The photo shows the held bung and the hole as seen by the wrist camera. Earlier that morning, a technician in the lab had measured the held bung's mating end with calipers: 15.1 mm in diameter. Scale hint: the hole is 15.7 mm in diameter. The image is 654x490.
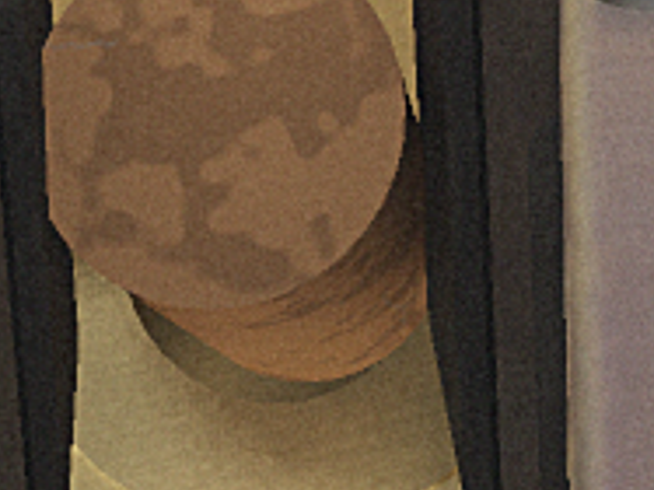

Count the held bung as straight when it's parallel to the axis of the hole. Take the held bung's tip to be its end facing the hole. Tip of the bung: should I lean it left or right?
Left.
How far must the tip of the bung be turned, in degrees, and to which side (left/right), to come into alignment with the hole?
8.3 degrees, left
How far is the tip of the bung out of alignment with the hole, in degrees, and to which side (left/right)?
8.3 degrees, right
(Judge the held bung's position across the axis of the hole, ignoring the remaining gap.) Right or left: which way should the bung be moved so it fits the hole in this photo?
left
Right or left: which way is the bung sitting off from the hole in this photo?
right
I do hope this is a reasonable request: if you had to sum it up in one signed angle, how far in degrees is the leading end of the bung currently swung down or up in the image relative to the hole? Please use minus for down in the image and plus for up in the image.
+3.1°
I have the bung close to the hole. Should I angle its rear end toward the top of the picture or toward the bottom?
Top
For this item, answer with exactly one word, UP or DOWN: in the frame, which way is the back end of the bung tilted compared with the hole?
DOWN
